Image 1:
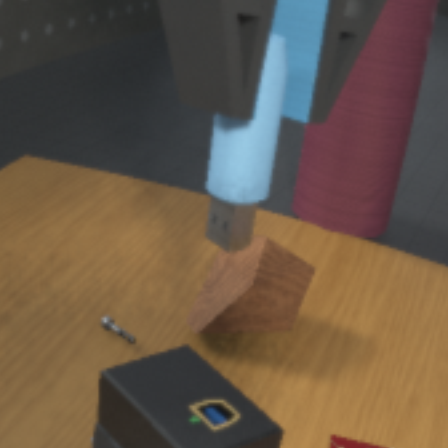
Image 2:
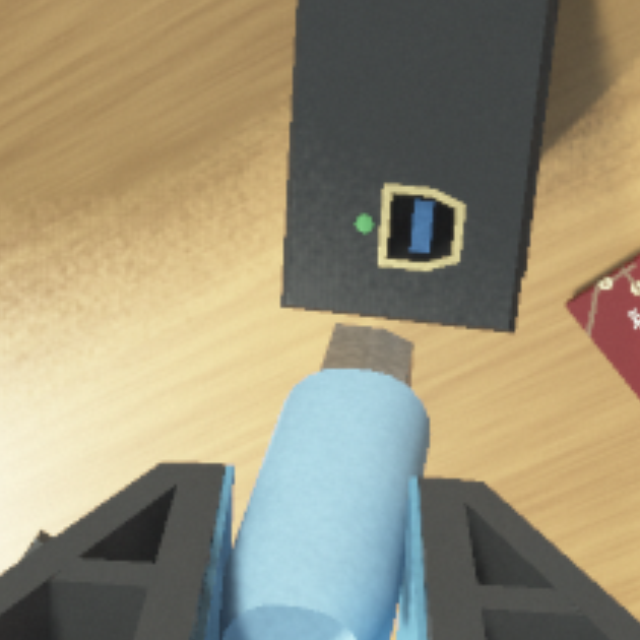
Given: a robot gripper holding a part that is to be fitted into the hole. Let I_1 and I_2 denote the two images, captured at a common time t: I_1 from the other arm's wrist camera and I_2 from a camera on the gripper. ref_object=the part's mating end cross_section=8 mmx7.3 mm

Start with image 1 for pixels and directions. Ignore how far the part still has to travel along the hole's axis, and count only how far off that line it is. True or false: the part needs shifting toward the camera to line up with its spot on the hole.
True

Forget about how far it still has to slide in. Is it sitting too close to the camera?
No

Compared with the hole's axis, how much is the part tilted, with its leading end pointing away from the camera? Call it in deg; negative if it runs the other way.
0
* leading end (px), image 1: (229, 243)
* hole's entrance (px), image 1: (216, 413)
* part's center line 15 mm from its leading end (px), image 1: (239, 179)
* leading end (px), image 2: (372, 365)
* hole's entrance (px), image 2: (421, 229)
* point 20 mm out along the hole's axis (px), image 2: (403, 299)
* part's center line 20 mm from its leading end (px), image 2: (343, 472)
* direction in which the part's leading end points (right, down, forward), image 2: [0.18, -0.46, 0.87]
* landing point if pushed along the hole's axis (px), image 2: (419, 194)
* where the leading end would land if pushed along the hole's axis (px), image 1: (204, 404)
